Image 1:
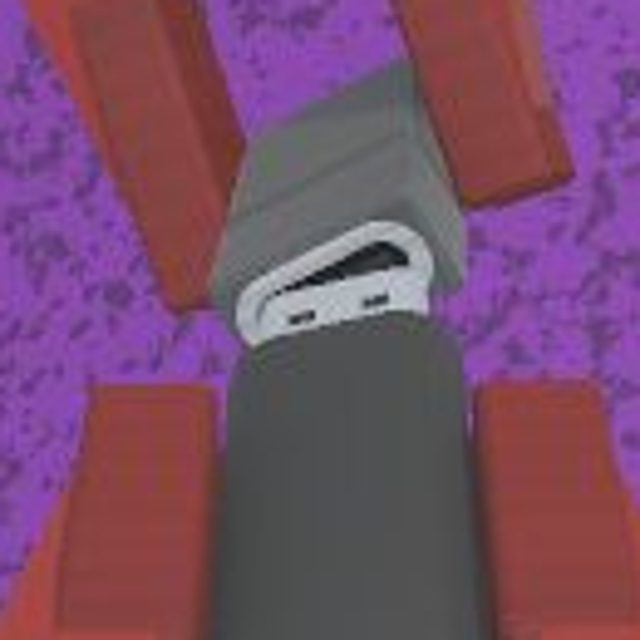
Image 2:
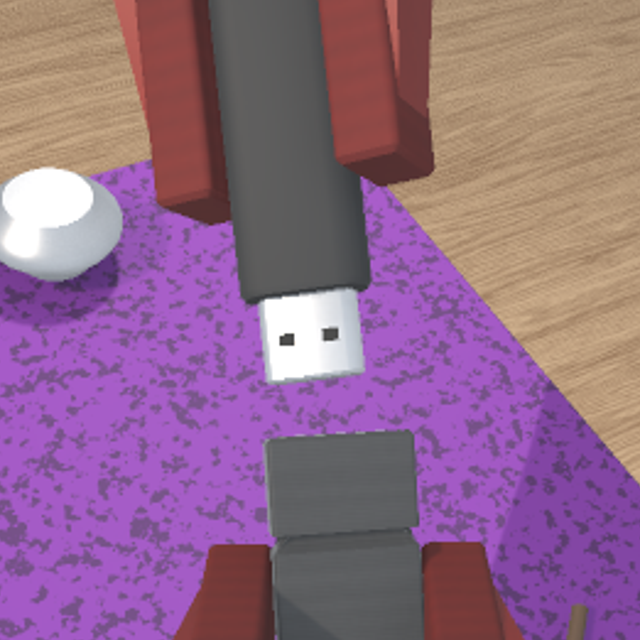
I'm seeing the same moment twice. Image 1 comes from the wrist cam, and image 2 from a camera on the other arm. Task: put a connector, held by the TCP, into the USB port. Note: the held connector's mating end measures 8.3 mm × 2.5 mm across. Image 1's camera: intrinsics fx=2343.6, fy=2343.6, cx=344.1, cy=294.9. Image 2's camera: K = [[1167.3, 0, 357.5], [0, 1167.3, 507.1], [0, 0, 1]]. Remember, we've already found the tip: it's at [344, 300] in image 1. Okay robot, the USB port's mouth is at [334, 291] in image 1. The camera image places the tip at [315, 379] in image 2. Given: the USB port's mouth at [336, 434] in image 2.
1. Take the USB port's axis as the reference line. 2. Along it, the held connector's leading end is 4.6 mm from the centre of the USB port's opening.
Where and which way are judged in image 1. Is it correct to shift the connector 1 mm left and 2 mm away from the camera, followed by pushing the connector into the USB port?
Not yet. Tilt the connector's back end 4° left, pivoting on its tip. Roll it 16° counterclockwise, as seen from its back end. Then make that move, and slide it straight in.
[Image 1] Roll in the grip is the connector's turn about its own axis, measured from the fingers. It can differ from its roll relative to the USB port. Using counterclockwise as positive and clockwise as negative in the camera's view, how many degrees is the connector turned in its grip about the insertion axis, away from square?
+14°
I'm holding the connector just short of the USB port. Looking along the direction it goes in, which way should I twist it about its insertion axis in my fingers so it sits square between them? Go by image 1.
Clockwise
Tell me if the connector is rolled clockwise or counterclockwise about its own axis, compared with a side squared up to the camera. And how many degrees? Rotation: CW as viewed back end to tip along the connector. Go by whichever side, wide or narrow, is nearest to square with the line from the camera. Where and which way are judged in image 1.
counterclockwise, 14°
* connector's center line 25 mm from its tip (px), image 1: [346, 587]
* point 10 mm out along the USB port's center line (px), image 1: [320, 379]
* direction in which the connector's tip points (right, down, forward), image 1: [0.00, -0.46, 0.89]
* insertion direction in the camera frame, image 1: [0.06, -0.42, 0.90]
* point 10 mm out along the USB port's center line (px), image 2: [329, 314]
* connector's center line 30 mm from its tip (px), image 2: [276, 19]
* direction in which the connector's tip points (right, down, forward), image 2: [0.11, 0.99, -0.01]
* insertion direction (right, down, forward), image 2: [0.06, 1.00, 0.06]
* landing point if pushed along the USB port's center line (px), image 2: [319, 435]
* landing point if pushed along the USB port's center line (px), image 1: [349, 262]
